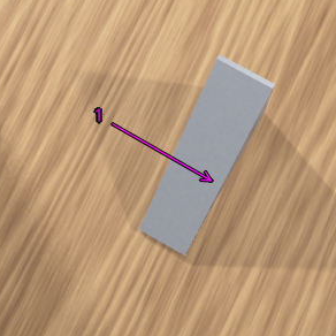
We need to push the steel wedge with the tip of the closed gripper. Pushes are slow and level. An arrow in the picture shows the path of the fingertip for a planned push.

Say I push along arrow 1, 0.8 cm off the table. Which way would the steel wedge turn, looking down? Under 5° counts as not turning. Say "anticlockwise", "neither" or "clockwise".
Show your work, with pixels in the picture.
The push goes from (112, 124) to (211, 180).
In the picture, it goes mostly right.
The center of mass is at (214, 143).
The push's line passes below the center of mass.
Pushing right, below the center of mass, turns it counterclockwise.
Answer: anticlockwise
